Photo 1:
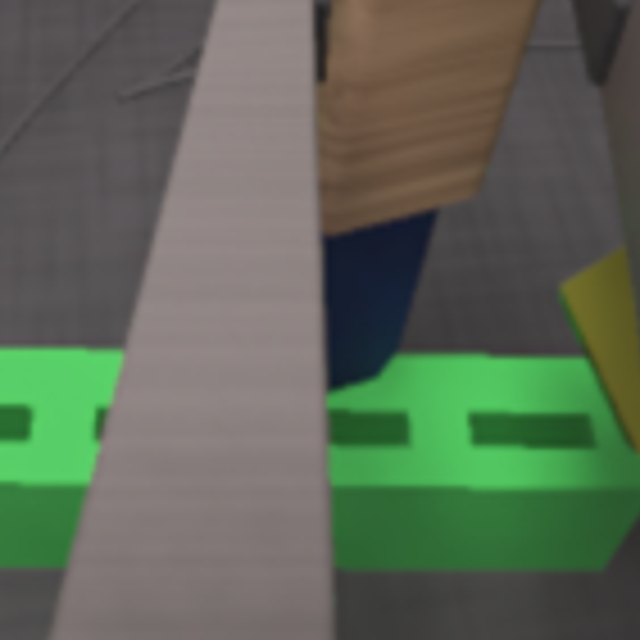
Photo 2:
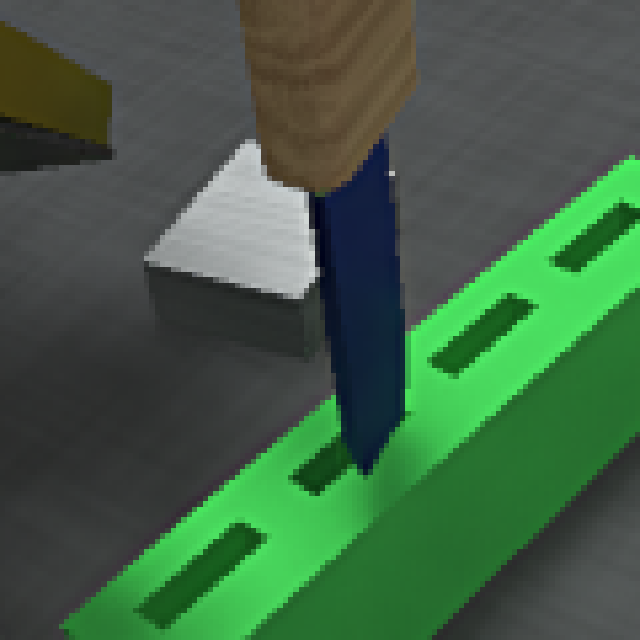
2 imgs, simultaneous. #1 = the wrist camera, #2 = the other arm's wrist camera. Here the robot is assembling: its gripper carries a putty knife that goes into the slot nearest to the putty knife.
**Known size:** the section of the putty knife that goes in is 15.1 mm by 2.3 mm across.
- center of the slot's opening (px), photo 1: (347, 427)
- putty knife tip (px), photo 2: (382, 443)

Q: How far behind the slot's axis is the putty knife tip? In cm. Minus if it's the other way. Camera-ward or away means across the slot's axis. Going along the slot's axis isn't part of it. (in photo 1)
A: +0.44

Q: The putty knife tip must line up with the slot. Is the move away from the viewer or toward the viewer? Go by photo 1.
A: toward

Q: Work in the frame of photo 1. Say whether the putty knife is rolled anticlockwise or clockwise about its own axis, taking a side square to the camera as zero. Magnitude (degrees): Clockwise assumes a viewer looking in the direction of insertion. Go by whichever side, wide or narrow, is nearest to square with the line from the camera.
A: 33.6° anticlockwise
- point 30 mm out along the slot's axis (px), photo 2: (323, 261)

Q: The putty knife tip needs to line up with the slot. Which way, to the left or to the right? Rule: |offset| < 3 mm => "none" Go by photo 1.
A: none

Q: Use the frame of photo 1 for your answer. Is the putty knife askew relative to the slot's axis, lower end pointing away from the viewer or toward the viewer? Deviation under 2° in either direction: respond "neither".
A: neither
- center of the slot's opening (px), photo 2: (350, 445)
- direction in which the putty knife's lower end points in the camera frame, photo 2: [-0.02, 0.68, 0.74]

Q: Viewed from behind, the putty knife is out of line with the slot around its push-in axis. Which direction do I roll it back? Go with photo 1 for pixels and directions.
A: Clockwise

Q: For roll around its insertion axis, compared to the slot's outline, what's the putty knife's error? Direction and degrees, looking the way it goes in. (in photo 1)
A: Counterclockwise 18.5°
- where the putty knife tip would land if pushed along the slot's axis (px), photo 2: (384, 457)
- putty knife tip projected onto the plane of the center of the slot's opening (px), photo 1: (337, 394)
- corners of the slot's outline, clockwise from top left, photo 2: (286, 478), (382, 397), (412, 414), (316, 497)
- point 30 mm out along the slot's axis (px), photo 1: (371, 319)
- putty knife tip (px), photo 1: (339, 386)
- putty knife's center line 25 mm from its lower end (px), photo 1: (361, 292)
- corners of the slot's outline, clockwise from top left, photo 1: (283, 408), (408, 410), (412, 446), (283, 445)

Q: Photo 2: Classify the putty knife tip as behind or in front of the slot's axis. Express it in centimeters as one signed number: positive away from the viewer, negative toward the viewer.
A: -0.28

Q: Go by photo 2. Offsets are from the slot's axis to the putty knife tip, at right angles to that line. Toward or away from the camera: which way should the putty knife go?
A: Away from the camera
